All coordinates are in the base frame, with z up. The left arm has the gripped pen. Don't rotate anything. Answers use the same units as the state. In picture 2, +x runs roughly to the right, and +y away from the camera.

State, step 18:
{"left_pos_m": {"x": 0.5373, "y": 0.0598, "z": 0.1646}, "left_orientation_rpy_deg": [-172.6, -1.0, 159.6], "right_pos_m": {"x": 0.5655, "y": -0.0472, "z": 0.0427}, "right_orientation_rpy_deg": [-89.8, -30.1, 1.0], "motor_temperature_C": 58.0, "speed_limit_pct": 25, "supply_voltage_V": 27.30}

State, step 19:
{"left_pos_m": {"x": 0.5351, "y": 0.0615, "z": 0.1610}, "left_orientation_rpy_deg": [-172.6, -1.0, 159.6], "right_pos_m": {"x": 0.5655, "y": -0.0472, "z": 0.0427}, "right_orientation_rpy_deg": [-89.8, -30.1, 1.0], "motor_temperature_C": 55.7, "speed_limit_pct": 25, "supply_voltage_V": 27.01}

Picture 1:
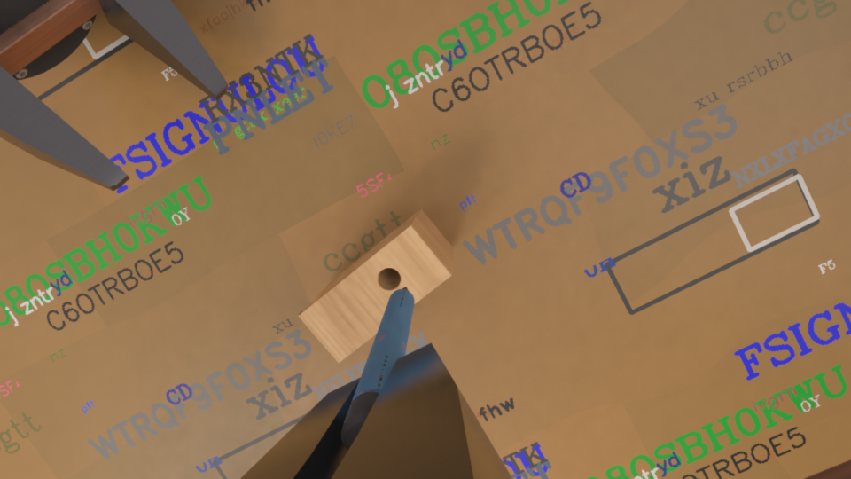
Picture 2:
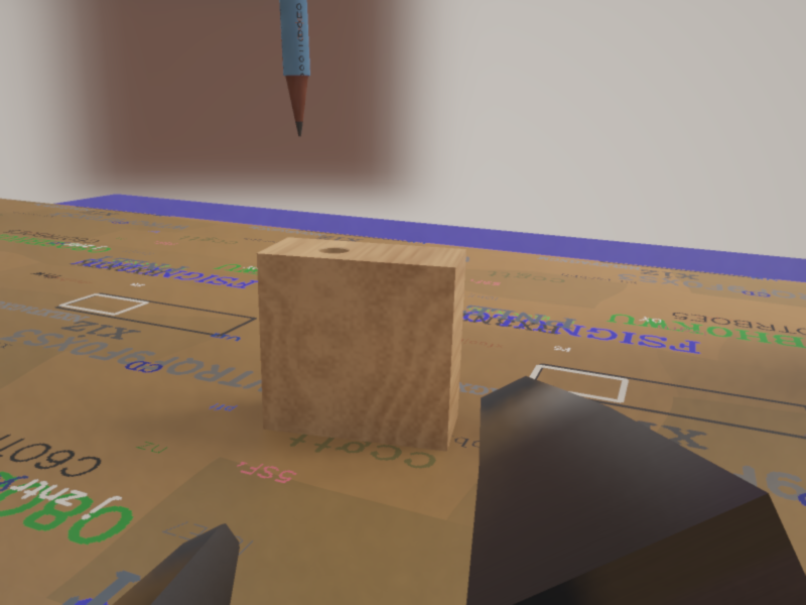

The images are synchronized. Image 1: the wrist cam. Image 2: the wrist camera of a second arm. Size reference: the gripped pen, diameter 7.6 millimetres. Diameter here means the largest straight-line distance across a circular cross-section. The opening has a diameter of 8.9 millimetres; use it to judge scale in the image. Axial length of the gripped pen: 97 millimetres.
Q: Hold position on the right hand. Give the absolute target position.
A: {"x": 0.5655, "y": -0.0472, "z": 0.0427}
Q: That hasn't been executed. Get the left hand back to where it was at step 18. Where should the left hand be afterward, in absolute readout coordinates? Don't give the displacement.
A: {"x": 0.5373, "y": 0.0598, "z": 0.1646}
